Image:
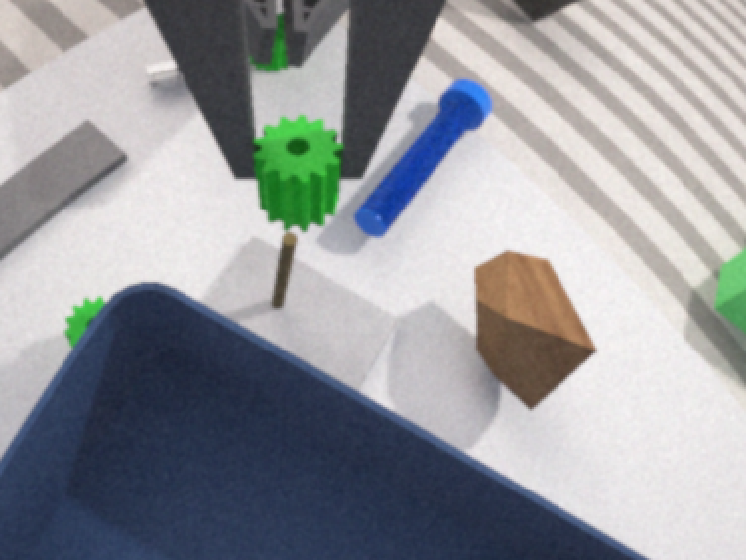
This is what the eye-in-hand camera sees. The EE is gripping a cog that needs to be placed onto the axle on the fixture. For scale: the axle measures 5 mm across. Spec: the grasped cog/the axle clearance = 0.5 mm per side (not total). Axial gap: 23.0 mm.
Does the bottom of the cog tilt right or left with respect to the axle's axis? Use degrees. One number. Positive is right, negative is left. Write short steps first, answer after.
Bottom at (298, 199)
20 mm back along its center line: (298, 155)
If it were straight, that would be at (307, 158)
The difference has a component of 9.6 px left
At about 3.87 px/mm, that's 9.6 / 3.87 = 2.5 mm
Its back end leans asin(2.5 / 20) = 7° that way, so its bottom points right
Answer: +7

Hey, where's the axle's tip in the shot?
(289, 238)

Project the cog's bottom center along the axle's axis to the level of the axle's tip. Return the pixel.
(291, 239)
